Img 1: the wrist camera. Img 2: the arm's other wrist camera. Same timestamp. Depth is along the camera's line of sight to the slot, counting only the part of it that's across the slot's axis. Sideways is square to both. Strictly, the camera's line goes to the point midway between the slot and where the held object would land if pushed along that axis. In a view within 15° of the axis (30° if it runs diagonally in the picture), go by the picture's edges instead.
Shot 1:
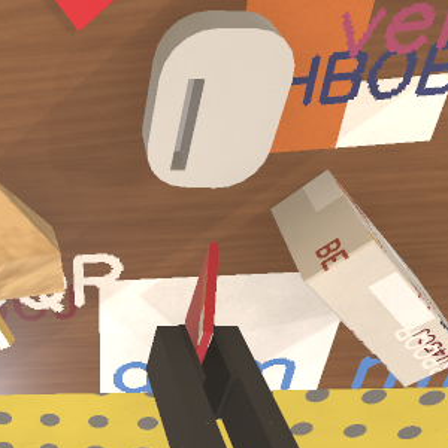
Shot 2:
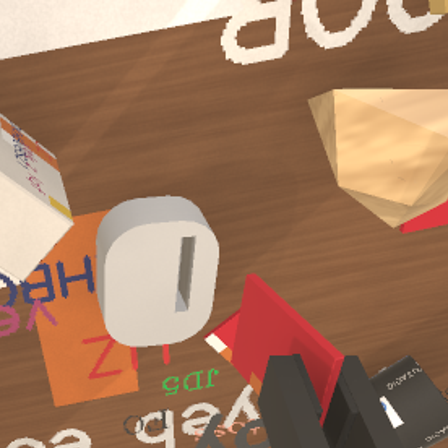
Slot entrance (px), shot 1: [186, 127]
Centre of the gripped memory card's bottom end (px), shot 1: [201, 282]
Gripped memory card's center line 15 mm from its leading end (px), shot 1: [197, 322]
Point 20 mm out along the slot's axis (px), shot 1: [197, 159]
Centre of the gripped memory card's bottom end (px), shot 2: [241, 319]
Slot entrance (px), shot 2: [184, 275]
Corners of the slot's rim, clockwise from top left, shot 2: [181, 237], [196, 236], [188, 310], [174, 312]
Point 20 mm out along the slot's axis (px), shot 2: [203, 314]
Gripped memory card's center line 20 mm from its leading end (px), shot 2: [290, 370]
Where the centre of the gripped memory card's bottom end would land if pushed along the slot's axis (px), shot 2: [187, 219]
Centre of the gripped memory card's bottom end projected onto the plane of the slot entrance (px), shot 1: [176, 187]

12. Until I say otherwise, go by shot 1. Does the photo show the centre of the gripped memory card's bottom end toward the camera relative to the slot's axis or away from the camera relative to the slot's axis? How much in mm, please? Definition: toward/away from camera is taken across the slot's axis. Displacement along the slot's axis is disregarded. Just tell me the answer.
17.1 mm away

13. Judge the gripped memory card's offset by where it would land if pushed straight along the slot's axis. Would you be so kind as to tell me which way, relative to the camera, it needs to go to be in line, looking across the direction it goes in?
Toward the camera

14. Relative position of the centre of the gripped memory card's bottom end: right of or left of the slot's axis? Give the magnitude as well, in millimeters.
7.1 mm left

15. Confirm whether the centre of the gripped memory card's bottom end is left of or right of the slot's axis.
Left

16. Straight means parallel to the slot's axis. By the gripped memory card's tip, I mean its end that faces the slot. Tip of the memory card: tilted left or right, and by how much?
Right by 11°

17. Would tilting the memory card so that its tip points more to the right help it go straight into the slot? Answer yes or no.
no

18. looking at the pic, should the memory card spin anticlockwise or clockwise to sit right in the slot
anticlockwise

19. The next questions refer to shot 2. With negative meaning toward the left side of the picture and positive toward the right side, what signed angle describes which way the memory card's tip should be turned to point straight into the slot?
+11°

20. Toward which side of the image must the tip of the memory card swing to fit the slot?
Right
